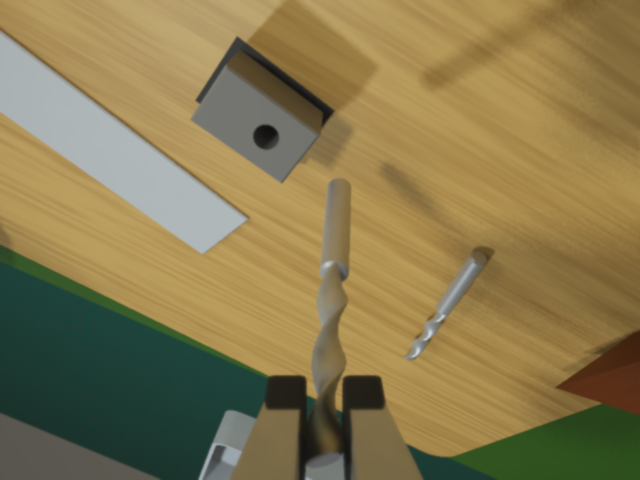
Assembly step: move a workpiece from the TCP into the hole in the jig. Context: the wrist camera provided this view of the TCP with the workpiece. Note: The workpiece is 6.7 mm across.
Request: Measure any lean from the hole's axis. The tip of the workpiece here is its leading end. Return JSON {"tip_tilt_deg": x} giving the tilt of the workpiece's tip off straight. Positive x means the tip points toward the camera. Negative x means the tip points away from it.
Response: {"tip_tilt_deg": 9}
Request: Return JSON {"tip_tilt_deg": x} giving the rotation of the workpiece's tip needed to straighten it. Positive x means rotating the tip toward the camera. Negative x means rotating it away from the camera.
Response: {"tip_tilt_deg": -9}
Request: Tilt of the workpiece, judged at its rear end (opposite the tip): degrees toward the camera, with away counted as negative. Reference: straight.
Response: -9°
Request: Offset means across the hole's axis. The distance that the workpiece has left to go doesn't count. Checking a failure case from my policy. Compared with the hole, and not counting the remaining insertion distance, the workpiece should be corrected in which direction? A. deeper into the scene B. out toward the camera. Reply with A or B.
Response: B
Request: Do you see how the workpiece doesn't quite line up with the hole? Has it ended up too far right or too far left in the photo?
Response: It's ended up too far right.
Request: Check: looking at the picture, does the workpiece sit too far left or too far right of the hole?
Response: Too far right
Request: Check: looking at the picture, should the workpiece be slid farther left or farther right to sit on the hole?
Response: Farther left
